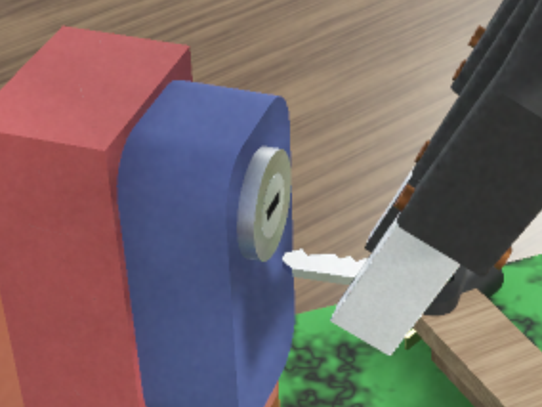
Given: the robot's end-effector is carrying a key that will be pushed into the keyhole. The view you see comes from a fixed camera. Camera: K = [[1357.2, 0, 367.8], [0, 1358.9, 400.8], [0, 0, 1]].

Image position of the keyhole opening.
(273, 205)
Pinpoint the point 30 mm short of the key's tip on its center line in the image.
(422, 280)
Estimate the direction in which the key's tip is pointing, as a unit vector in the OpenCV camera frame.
[-0.97, -0.16, 0.21]
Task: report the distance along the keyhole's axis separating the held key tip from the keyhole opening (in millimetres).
2.2 mm
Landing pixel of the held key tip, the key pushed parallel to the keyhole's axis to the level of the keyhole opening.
(274, 258)
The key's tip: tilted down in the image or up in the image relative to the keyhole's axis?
down
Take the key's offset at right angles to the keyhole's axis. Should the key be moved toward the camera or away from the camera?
toward the camera
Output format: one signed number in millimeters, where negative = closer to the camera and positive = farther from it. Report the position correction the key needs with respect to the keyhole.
-7.5
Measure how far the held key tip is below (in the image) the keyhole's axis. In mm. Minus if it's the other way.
10.7
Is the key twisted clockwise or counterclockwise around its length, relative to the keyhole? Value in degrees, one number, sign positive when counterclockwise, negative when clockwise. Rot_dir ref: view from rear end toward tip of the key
-1
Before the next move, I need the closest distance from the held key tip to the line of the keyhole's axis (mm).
13.0 mm
